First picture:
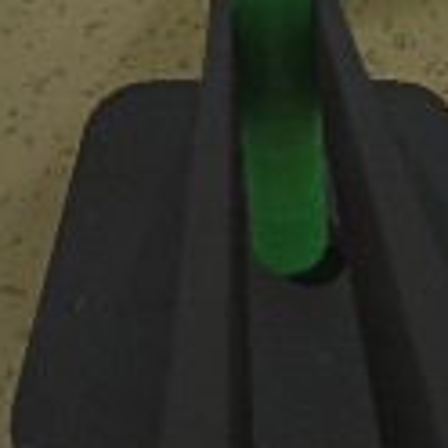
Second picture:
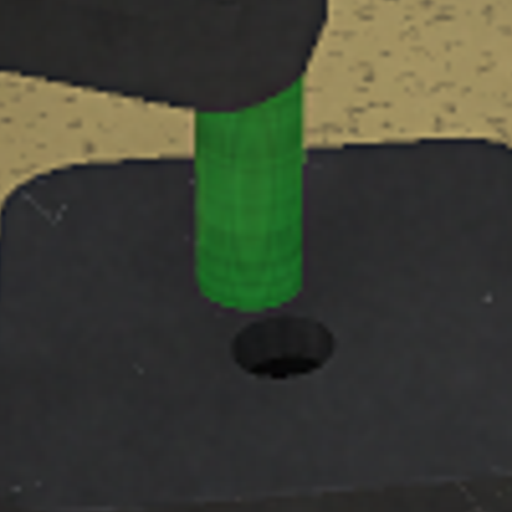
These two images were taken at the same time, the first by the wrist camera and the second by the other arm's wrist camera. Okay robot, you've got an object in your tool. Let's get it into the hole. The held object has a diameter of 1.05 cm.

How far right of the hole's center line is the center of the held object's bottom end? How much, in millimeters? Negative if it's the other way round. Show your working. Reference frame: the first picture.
Bottom at x=290, y=239, hole at x=312, y=251
Gap along the axis ≈ 6.4 mm
Pushed straight in, it lands at x=291, y=269
Its miss has a component of 21.8 px left
Scale that way ≈ 6.91 px/mm
Offset = 21.8 / 6.91 = 3.2 mm
Answer: -3.2

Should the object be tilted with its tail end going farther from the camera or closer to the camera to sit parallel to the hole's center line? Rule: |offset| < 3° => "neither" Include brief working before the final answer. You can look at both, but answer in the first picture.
If it were straight, the object would be seen about 35° from end-on
It's seen about 40° from end-on
Its tail end leans 40 - 35 = 5° farther from the camera, so its bottom points closer to the camera
Answer: Closer

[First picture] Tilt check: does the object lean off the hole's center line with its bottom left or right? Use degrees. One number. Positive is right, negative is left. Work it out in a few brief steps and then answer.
Bottom at x=290, y=239
30 mm back along its center line: x=277, y=69
If it were straight, that would be at x=281, y=85
The difference has a component of 3.4 px left
At about 7.68 px/mm, that's 3.4 / 7.68 = 0.4 mm
Its tail end leans asin(0.4 / 30) = 1° that way, so its bottom points right
Answer: +1

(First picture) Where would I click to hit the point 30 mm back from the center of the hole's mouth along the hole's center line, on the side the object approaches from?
x=306, y=103

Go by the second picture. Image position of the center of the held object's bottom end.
x=249, y=280

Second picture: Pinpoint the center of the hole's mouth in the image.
x=283, y=346

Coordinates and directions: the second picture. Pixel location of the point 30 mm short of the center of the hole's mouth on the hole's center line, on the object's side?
x=257, y=89

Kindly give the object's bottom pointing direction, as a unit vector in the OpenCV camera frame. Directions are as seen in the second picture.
[-0.10, 0.77, 0.63]

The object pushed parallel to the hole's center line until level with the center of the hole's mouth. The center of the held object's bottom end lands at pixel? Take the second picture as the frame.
x=255, y=331

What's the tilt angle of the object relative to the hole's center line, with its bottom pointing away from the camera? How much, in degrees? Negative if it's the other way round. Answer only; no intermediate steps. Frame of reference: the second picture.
-1
